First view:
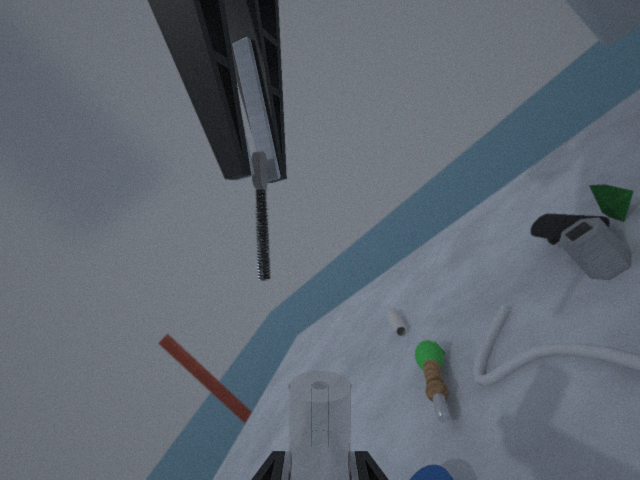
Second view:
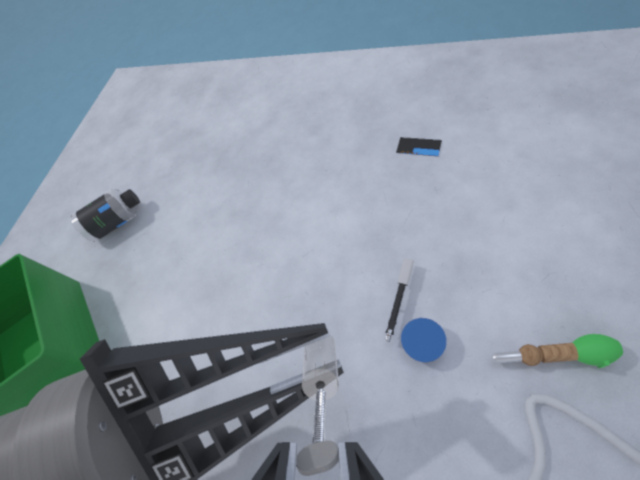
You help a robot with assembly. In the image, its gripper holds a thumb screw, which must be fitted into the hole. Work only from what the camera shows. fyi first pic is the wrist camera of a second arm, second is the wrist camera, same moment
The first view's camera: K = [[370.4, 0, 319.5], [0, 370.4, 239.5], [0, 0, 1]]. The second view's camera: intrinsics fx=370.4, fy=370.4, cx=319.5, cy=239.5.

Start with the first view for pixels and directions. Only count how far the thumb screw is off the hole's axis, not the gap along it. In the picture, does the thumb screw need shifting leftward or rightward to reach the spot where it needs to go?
It needs shifting rightward.
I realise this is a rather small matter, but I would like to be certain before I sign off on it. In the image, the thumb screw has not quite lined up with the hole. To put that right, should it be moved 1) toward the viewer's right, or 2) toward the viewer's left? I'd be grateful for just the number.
1
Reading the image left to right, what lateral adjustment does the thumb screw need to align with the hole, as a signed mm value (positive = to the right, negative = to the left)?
+16 mm
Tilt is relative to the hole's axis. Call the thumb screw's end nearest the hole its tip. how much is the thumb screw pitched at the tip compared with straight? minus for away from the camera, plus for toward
-2°
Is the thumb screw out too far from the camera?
Yes
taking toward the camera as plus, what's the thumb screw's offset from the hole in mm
-7 mm
